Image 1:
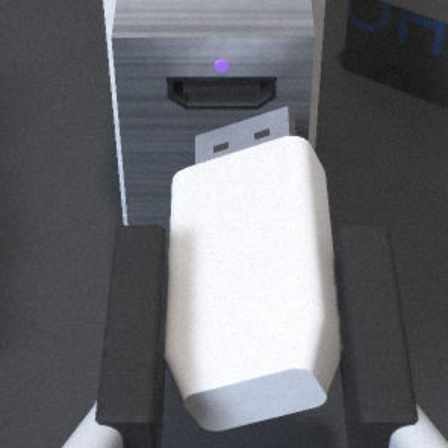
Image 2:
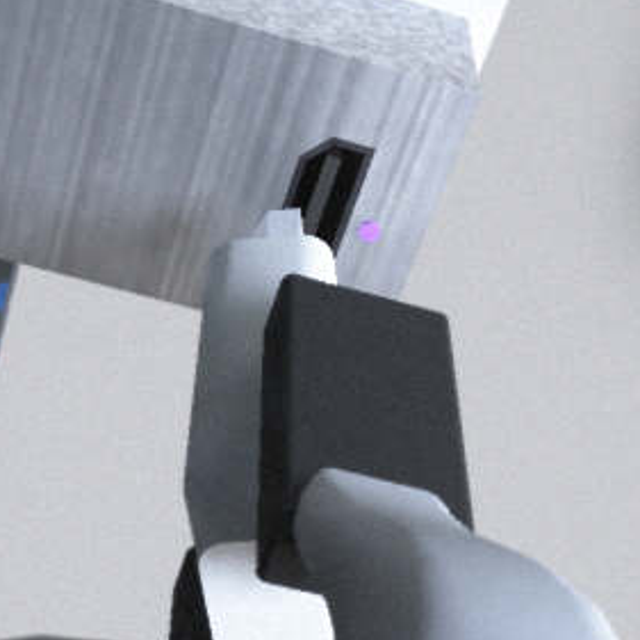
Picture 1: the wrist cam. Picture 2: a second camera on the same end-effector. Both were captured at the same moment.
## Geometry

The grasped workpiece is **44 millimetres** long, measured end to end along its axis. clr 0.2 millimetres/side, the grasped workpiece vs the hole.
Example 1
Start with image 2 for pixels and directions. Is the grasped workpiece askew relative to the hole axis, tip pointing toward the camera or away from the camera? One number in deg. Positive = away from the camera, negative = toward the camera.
0
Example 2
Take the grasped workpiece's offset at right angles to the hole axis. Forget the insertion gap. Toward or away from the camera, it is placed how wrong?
Too far away from the camera
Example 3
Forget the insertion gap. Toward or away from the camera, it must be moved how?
Toward the camera
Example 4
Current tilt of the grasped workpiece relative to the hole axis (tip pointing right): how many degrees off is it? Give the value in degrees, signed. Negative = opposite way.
1
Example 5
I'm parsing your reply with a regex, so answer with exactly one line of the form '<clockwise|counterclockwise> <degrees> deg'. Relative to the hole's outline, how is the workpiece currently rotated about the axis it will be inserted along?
counterclockwise 24 deg
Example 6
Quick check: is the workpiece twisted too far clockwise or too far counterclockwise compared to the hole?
counterclockwise
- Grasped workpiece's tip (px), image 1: x=247, y=130
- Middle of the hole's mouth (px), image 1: x=221, y=93
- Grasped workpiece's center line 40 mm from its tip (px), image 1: x=253, y=369
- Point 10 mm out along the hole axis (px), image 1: x=221, y=140
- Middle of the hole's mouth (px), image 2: x=315, y=215
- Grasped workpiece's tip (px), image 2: x=283, y=278
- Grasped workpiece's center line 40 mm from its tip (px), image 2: x=270, y=584
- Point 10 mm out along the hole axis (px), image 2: x=315, y=274
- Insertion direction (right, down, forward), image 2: [0.00, -0.65, 0.76]
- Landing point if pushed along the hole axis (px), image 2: x=284, y=243
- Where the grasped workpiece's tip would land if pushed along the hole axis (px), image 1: x=246, y=102
